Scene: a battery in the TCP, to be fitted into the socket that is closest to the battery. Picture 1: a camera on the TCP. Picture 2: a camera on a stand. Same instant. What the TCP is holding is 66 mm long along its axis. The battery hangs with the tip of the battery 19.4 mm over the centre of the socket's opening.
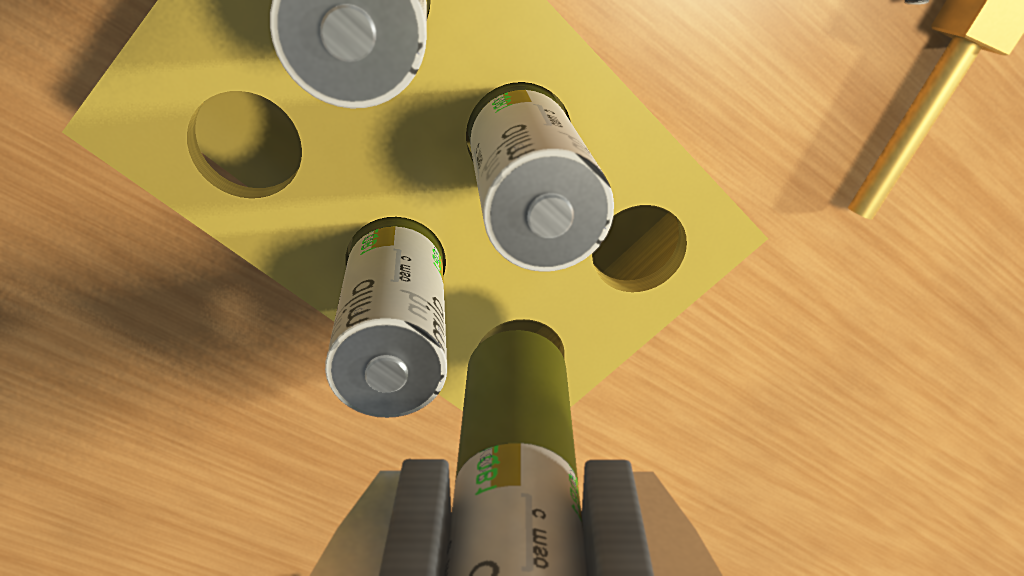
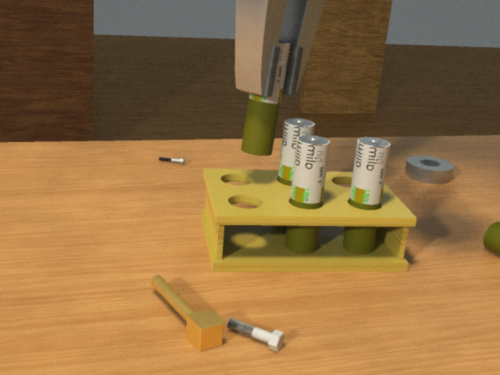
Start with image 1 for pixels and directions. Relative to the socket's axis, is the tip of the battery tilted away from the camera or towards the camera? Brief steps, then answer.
Tip at (516, 371)
30 mm back along its center line: (516, 486)
If it were straight, that would be at (538, 487)
The difference has a component of 4.3 px towards the camera
At about 4.98 px/mm, that's 4.3 / 4.98 = 0.9 mm
Its tail end leans asin(0.9 / 30) = 2° that way, so its tip points away from the camera
Answer: away

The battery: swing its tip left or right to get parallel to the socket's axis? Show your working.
Tip at (516, 371)
30 mm back along its center line: (516, 486)
If it were straight, that would be at (538, 487)
The difference has a component of 21.8 px left
At about 6.74 px/mm, that's 21.8 / 6.74 = 3.2 mm
Its tail end leans asin(3.2 / 30) = 6° that way, so its tip points right
Answer: left

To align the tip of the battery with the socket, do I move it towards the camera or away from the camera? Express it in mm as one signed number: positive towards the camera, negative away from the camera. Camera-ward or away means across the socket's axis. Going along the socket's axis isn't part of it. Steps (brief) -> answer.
Image 1: tip at (516, 371), socket at (519, 358)
Image 2: tip at (256, 152), socket at (236, 179)
Let g be the gap along the axis, d the offset away from image 1's camera, and s the offset to the right in image 1
s ≈ -1.1 mm
In image 1 it looks 2.2 mm out along the axis: 0.57 g + 0.82 d + 0.01 s = 2.2
In image 2 it looks 16.9 mm out along the axis: 0.94 g + 0.15 d - 0.31 s = 16.9
Solving: g = 19.3 mm, d = -10.7 mm
Answer: -10.7
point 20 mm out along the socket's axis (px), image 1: (531, 416)
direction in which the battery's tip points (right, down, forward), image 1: [0.01, -0.47, 0.88]
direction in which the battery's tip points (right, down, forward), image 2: [-0.16, 0.95, 0.27]
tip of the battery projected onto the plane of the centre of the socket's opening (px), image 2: (253, 183)
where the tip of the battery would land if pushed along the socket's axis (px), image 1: (506, 317)
